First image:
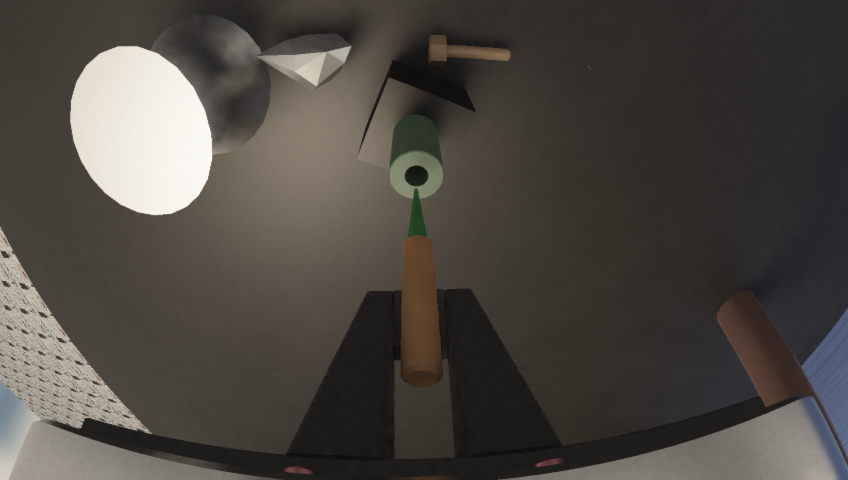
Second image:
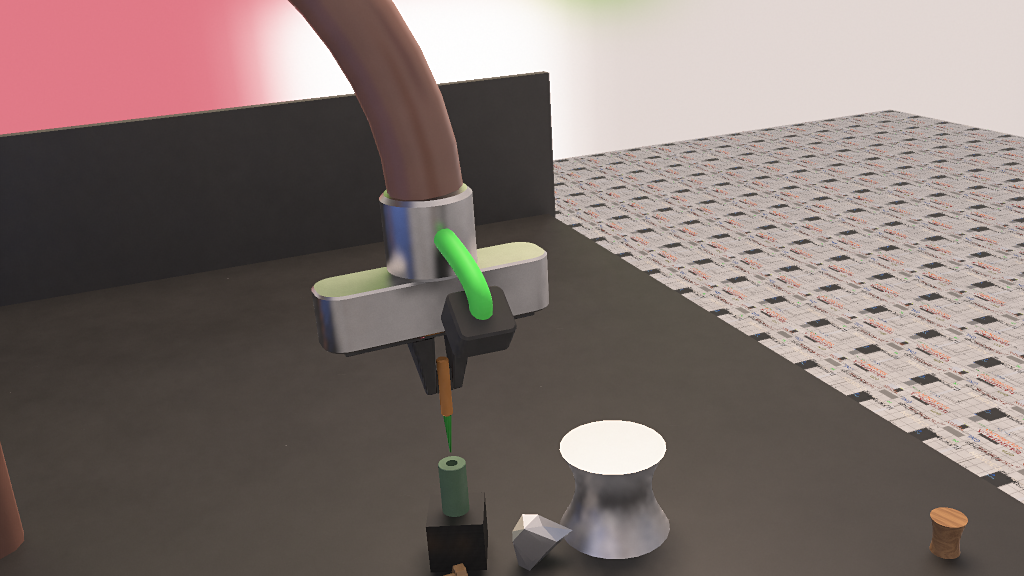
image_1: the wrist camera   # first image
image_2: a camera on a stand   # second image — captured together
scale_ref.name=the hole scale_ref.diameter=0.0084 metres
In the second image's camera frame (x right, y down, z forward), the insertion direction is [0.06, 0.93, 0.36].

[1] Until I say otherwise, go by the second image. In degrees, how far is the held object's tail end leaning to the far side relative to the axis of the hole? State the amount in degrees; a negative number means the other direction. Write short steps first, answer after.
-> If it were straight, the held object would be seen about 60° from end-on
It's seen about 60° from end-on
Its tail end leans 60 - 60 = 0°
Answer: 0

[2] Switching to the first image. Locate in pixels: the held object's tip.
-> [416, 190]

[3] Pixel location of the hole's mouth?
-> [416, 176]

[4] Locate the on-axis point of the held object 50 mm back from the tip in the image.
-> [419, 296]

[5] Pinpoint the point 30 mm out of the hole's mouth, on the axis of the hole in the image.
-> [418, 224]

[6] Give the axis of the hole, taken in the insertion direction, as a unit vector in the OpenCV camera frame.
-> [-0.03, -0.60, 0.80]

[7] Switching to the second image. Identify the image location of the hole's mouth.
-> [451, 463]

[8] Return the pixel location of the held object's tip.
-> [450, 452]

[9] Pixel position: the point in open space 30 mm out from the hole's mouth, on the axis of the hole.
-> [448, 425]

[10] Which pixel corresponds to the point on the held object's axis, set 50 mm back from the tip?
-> [444, 388]

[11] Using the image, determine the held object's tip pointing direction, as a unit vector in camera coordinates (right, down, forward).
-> [0.06, 0.93, 0.36]

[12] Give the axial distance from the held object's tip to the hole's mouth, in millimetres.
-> 8.4 mm

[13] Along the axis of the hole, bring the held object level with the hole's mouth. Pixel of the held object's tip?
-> [451, 462]

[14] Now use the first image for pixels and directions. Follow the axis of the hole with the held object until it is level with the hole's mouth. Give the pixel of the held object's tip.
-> [415, 178]
